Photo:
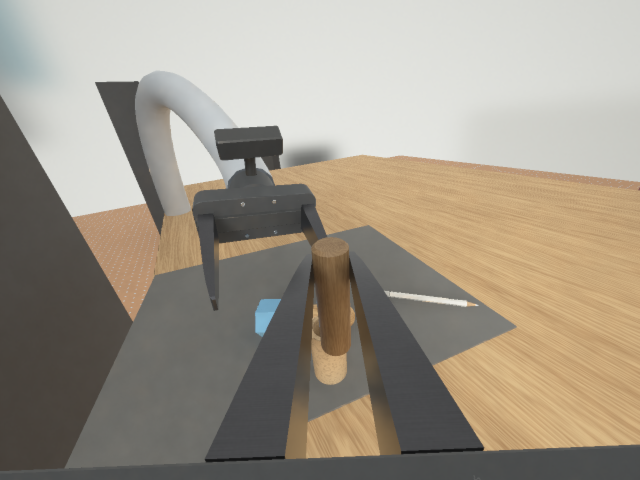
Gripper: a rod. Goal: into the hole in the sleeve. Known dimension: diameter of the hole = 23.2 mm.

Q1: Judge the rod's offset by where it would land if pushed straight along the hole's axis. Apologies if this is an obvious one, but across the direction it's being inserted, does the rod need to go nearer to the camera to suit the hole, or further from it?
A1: further
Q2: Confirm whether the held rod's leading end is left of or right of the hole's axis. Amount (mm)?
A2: 6.3 mm right
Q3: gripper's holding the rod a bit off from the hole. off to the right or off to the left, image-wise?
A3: to the right
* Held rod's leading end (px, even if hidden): (336, 344)
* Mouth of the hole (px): (326, 326)
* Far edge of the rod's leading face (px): (334, 335)
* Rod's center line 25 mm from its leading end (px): (334, 319)
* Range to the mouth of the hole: 21.7 cm
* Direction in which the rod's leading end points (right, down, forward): [0.07, 0.89, 0.46]
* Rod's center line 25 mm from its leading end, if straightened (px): (333, 319)
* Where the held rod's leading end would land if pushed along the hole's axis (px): (336, 350)
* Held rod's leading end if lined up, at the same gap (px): (325, 320)
